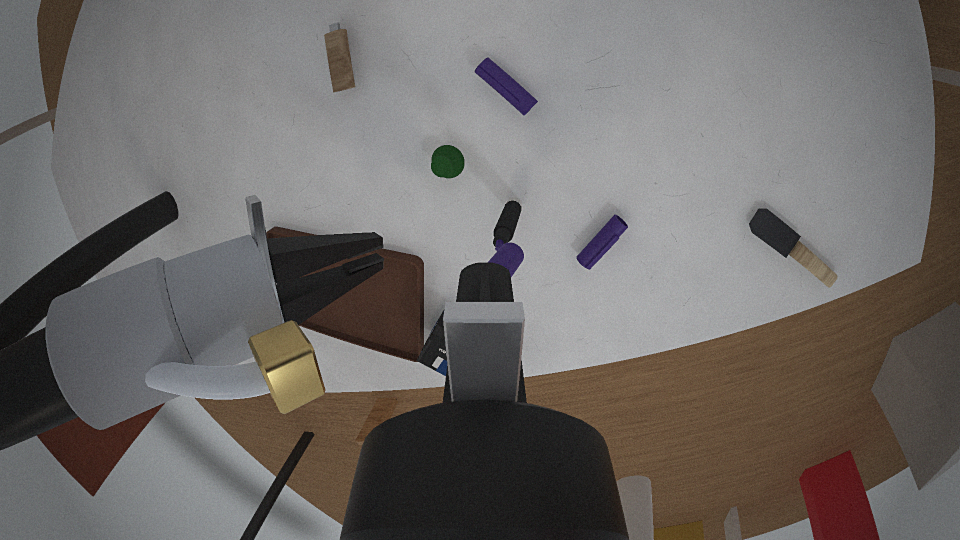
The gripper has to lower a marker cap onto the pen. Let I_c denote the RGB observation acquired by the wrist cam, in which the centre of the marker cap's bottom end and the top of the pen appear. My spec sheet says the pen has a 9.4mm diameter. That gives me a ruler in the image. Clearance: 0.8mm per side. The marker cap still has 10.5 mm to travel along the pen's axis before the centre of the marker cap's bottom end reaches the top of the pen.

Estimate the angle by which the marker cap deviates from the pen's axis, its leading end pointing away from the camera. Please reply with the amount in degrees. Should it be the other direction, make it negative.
-4
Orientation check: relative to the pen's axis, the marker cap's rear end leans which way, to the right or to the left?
left
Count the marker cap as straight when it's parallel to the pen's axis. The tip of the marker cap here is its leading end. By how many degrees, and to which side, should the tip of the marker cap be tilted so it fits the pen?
12° to the left
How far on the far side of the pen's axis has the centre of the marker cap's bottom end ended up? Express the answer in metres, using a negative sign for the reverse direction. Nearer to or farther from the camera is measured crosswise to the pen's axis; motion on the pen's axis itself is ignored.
-0.0060
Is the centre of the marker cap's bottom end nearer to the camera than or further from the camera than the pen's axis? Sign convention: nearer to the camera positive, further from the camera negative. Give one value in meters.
0.0060
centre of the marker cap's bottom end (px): [512, 253]
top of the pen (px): [497, 249]
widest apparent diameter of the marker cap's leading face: 26 px
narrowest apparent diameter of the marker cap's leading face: 21 px
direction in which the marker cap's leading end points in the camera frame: [0.41, -0.47, 0.78]
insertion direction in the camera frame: [0.20, -0.50, 0.84]
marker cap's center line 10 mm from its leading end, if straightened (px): [509, 262]
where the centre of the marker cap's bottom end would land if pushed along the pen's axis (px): [514, 245]
